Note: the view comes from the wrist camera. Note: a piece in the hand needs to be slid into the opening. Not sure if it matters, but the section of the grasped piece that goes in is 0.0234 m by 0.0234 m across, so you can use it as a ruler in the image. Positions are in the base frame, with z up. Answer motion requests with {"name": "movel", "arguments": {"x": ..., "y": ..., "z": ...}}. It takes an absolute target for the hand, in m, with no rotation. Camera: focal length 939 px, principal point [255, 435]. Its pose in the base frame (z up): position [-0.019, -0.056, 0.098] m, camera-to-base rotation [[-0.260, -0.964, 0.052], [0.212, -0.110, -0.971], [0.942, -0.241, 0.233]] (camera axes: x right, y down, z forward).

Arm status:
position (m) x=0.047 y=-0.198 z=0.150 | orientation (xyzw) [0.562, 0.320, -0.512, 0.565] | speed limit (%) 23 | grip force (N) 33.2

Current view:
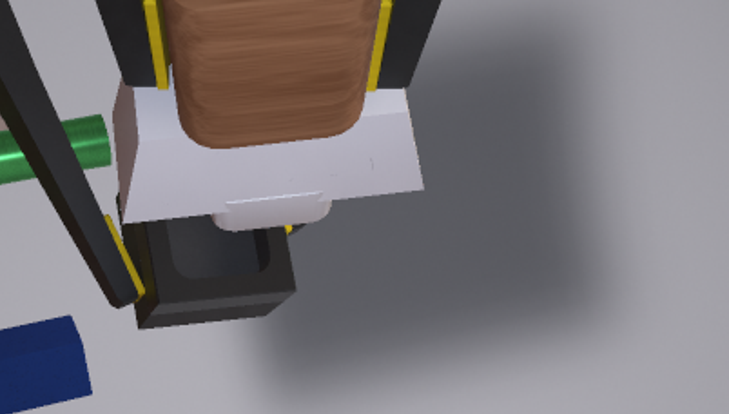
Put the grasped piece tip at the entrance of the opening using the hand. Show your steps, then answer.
Now at x=0.047 y=-0.198 z=0.150
Move by x=0.002 y=-0.034 z=-0.003
x: 0.047 + 0.002 = 0.049
y: -0.198 - 0.034 = -0.232
z: 0.150 - 0.003 = 0.147
=> {"name": "movel", "arguments": {"x": 0.049, "y": -0.232, "z": 0.147}}

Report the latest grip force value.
33.2 N
